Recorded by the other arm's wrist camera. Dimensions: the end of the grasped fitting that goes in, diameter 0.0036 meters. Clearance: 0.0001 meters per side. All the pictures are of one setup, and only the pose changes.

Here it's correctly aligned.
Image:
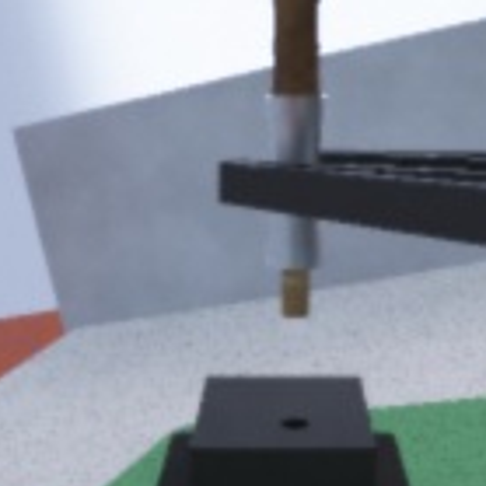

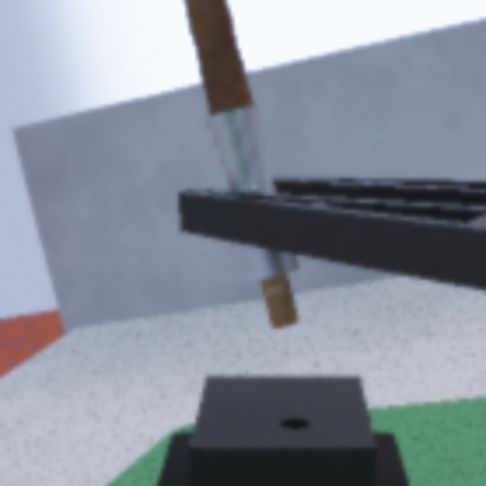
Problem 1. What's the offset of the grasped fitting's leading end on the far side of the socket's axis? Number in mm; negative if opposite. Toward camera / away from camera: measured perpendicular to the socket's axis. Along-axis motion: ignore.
-0.2

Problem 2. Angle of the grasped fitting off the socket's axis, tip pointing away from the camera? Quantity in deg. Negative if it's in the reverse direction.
-9
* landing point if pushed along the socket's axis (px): (285, 424)
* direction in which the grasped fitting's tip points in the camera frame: [0.24, 0.97, -0.02]

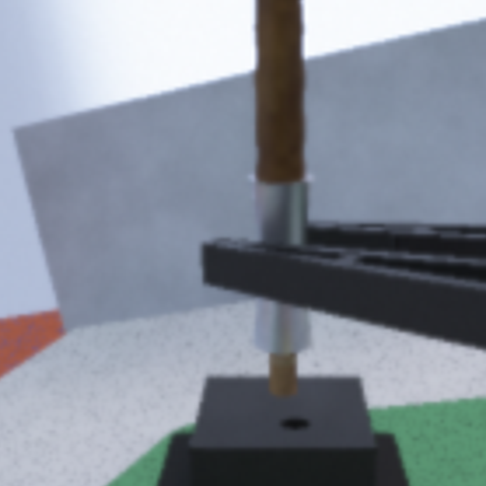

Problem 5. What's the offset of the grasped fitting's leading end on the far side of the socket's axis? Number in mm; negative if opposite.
-2.5

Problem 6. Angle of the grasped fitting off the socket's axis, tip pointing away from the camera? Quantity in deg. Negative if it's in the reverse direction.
6
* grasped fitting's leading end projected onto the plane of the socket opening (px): (283, 430)
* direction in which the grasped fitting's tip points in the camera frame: [0.01, 0.97, 0.24]
